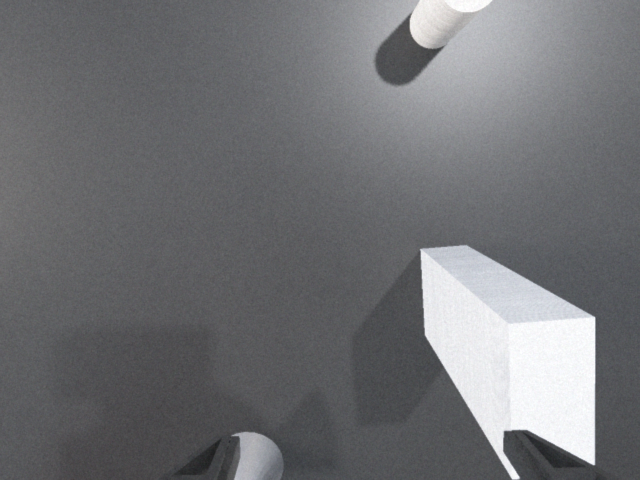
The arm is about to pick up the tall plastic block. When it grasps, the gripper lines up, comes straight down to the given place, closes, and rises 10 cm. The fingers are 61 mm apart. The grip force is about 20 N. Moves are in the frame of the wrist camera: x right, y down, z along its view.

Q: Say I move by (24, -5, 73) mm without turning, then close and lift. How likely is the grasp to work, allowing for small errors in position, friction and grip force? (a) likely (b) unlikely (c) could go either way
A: b

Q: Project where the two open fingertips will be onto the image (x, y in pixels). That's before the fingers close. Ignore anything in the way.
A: (333, 350) and (492, 347)
